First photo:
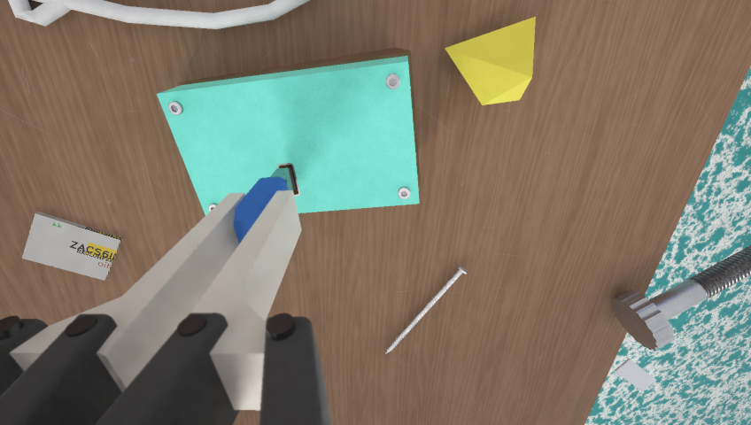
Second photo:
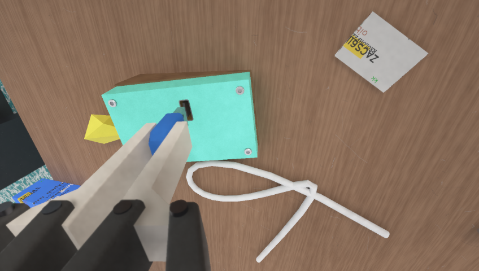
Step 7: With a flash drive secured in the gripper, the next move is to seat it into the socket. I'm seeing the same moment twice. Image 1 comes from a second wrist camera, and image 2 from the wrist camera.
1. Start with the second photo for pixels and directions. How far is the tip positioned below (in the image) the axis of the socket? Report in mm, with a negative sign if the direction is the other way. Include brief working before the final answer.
Tip at (183, 116), socket at (186, 110)
Gap along the axis ≈ 5.5 mm
Pushed straight in, it lands at (185, 112)
Its miss has a component of 2.1 px down in the image
Scale that way ≈ 1.54 px/mm
Offset = 2.1 / 1.54 = 1.4 mm
Answer: 1.4

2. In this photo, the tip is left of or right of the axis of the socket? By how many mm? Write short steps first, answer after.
Tip at (183, 116), socket at (186, 110)
Gap along the axis ≈ 5.5 mm
Pushed straight in, it lands at (185, 112)
Its miss has a component of 0.8 px left
Scale that way ≈ 1.62 px/mm
Offset = 0.8 / 1.62 = 0.5 mm
Answer: Left, 0.5 mm

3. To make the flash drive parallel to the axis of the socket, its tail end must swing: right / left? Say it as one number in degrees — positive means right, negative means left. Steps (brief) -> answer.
Tip at (183, 116)
10 mm back along its center line: (177, 124)
If it were straight, that would be at (177, 124)
The difference has a component of 0.1 px left
At about 1.79 px/mm, that's 0.1 / 1.79 = 0.1 mm
Its tail end leans asin(0.1 / 10) = 1° that way, so its tip points right
Answer: 1
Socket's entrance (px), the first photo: (289, 180)
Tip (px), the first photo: (285, 182)
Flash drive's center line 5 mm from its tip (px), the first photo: (281, 188)
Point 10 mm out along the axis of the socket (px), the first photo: (281, 191)
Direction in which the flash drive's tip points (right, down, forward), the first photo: [0.07, -0.48, 0.87]
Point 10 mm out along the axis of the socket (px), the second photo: (181, 117)
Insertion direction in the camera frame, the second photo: [0.08, -0.49, 0.87]
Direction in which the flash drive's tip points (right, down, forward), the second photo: [0.08, -0.49, 0.87]
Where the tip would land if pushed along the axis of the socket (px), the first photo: (289, 176)

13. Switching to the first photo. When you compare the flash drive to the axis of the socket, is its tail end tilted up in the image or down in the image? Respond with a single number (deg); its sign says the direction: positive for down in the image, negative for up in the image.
0
